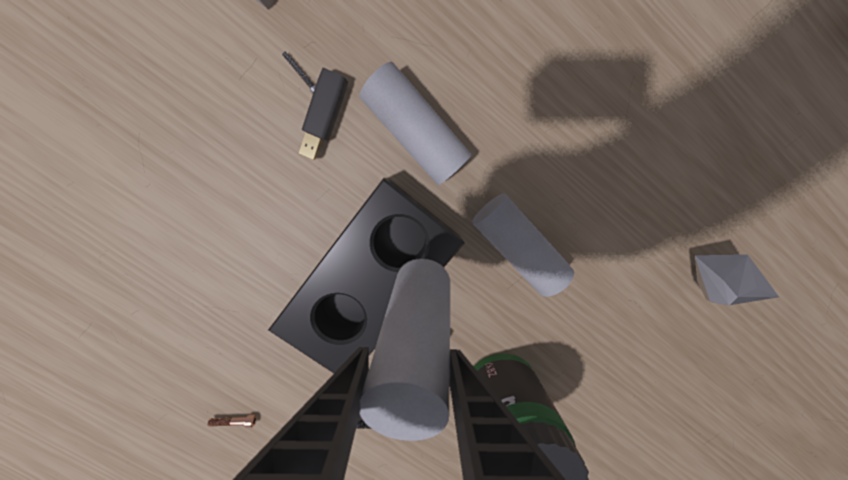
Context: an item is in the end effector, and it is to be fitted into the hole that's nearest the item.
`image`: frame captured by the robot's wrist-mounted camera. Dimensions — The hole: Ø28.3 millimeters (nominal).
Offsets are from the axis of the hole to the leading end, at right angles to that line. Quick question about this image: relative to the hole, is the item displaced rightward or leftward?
It's displaced rightward.
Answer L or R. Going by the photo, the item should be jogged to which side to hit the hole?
L
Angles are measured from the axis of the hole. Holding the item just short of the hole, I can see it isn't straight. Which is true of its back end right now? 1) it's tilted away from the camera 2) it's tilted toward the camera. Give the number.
1
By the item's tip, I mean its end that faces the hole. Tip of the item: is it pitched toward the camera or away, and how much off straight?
Toward, 15°
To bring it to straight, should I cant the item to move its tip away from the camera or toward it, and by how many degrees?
Tip away from the camera, 15°
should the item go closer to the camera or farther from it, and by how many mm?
closer to the camera, 10 mm
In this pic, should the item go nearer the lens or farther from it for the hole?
Nearer
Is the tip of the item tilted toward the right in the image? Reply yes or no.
yes
